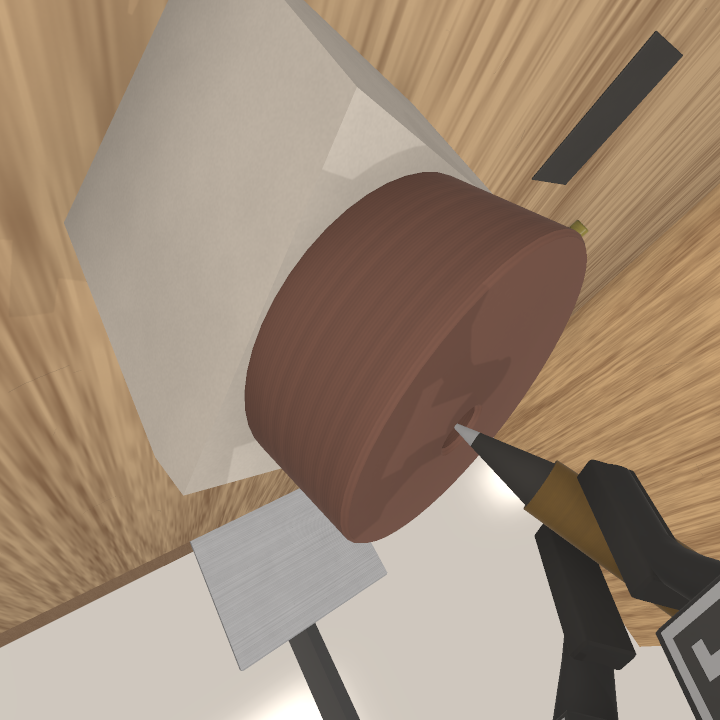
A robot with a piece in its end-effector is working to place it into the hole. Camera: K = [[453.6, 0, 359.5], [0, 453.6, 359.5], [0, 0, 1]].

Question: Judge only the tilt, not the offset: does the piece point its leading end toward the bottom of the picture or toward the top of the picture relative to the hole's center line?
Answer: down

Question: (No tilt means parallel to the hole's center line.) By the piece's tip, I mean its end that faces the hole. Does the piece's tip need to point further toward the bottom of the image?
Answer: No

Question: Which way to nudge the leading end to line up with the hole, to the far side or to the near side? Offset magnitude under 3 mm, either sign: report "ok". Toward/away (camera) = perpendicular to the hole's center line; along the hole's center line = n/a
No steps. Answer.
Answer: far side

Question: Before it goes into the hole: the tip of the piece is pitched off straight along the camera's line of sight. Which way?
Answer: Toward the lens

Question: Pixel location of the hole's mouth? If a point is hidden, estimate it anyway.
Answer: (462, 430)

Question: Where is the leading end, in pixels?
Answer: (455, 425)

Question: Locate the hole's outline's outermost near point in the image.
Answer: (456, 426)

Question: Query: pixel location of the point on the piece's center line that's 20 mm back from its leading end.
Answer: (530, 477)

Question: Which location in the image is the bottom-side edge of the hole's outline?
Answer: (445, 451)

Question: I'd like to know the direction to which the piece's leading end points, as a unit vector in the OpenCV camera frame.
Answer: [-0.76, -0.53, 0.38]

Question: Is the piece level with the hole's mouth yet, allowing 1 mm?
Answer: yes

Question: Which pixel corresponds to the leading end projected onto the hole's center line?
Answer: (462, 430)

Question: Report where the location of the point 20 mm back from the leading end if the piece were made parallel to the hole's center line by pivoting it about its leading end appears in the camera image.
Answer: (527, 480)

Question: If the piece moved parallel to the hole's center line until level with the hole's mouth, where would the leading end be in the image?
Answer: (454, 425)

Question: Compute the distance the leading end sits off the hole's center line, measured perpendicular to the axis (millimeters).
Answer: 8.7
